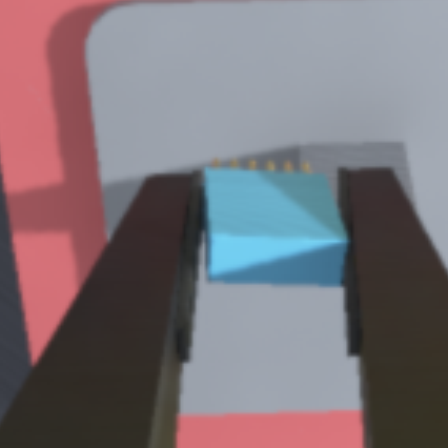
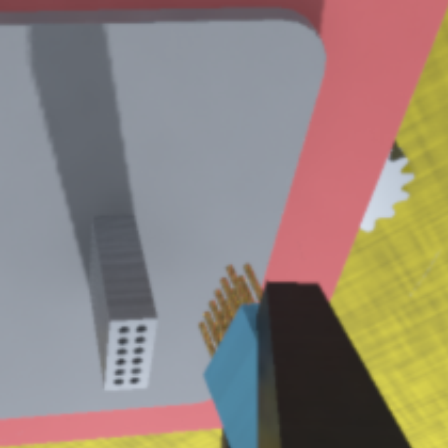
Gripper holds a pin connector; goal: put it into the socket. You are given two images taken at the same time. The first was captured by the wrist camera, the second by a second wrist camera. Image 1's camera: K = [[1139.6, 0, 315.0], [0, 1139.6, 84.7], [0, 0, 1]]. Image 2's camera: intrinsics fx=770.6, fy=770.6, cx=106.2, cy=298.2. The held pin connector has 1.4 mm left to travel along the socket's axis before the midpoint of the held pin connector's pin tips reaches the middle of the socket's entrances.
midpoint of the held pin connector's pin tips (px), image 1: (259, 172)
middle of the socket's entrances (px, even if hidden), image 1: (359, 234)
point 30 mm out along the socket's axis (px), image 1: (372, 365)
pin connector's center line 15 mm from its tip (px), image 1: (268, 214)
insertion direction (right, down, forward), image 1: [-0.02, -0.42, 0.91]
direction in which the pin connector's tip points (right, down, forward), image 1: [-0.12, -0.29, 0.95]
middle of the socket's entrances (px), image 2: (129, 356)
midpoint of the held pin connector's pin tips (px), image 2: (222, 295)
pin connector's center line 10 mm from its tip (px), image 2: (248, 356)
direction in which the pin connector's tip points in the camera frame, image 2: [-0.25, -0.79, 0.55]
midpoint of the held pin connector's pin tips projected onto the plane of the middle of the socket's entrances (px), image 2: (220, 288)
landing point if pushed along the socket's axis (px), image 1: (260, 167)
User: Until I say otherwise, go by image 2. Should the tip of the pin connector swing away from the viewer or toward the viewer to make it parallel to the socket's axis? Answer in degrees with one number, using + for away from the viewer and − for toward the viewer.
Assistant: 8
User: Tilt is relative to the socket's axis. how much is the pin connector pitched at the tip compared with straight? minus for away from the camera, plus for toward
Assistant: +8°
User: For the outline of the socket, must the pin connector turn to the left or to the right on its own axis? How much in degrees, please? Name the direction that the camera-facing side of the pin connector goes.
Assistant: 7° left
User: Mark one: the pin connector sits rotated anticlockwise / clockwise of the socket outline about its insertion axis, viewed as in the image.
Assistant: clockwise
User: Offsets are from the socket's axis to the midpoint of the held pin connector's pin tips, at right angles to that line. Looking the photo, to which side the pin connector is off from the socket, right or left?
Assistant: Right
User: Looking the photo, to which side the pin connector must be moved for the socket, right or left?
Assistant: Left
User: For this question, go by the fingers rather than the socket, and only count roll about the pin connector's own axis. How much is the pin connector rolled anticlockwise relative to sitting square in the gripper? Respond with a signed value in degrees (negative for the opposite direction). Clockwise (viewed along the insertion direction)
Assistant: -7
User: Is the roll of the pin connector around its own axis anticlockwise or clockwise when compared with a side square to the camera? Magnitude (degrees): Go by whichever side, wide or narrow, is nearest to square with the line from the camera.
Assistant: 31° clockwise
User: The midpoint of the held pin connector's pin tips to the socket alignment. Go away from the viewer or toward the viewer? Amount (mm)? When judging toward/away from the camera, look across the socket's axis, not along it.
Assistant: 11 mm away
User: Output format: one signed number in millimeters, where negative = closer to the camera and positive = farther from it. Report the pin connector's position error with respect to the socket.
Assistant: -11
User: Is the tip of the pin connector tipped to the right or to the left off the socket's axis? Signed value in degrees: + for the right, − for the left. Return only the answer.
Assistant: -6
